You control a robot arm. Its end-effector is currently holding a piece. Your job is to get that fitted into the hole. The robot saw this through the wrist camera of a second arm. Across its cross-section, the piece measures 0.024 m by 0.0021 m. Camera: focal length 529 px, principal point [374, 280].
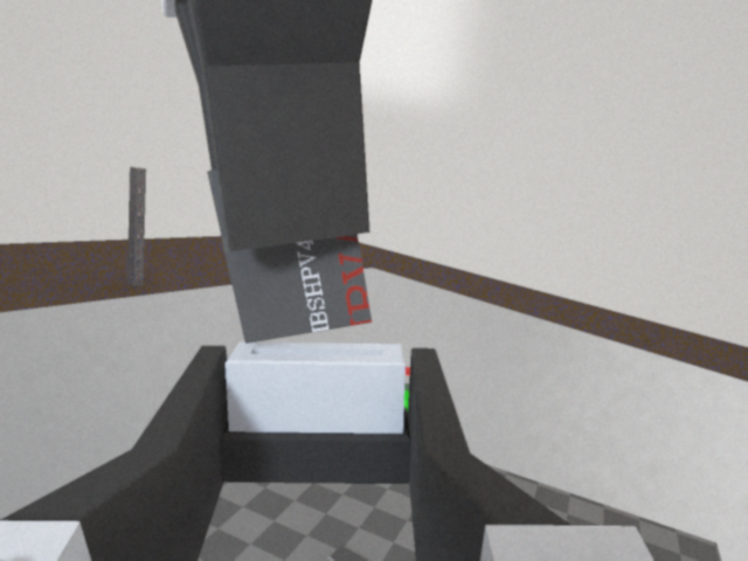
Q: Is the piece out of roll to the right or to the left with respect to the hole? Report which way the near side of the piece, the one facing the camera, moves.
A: Right
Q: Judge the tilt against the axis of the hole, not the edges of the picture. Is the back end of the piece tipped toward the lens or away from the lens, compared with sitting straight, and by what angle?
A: Away from the lens, 2°
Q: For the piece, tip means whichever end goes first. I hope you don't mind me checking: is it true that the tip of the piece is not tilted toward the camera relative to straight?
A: No
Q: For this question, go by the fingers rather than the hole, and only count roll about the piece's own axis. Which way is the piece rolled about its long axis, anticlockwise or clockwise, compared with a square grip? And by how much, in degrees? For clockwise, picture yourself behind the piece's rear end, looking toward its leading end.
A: Clockwise, 17°
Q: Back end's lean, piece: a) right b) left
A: b
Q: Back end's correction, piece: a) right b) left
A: a
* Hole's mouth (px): [318, 351]
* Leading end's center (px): [309, 331]
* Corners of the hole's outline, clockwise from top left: [253, 348], [384, 349], [384, 355], [250, 353]
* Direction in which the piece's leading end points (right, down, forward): [0.16, 0.96, 0.22]
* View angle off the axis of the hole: 68°
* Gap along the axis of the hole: 3.3 mm
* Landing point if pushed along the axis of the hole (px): [309, 348]
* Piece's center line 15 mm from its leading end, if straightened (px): [308, 253]
